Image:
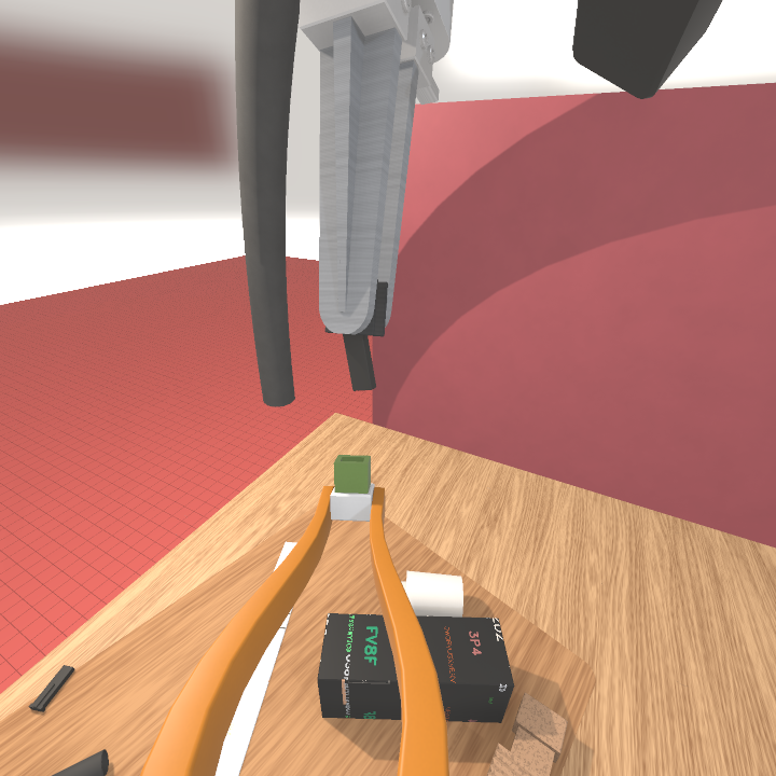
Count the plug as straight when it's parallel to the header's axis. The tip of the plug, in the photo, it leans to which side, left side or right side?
right
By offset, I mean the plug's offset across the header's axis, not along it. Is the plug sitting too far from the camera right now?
Yes
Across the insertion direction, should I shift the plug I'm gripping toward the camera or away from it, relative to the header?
I should shift it toward the camera.
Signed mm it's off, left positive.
-5 mm
